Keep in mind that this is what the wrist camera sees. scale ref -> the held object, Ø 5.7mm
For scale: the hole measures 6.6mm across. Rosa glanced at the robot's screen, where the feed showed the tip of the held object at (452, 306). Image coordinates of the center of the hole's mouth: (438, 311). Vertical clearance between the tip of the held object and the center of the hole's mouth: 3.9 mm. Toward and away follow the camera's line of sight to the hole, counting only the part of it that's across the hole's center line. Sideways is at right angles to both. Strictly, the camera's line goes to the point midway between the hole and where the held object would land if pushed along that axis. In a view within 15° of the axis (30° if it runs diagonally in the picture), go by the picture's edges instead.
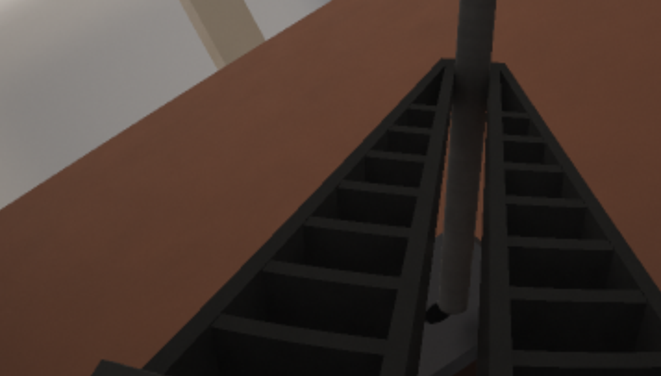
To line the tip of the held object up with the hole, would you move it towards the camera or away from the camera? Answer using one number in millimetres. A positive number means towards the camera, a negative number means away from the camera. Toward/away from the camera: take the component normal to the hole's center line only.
-7
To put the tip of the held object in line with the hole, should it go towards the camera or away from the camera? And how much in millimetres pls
7 mm away
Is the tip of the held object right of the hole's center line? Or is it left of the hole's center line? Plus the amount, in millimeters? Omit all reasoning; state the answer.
3 mm right
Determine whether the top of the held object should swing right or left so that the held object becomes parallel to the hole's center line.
left
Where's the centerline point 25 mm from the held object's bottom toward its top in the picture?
(461, 201)
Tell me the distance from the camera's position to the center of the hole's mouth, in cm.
14.5 cm
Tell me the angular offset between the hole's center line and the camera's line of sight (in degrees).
53.8
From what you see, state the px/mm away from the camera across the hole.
2.9
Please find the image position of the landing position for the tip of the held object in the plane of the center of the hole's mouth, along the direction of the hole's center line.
(461, 319)
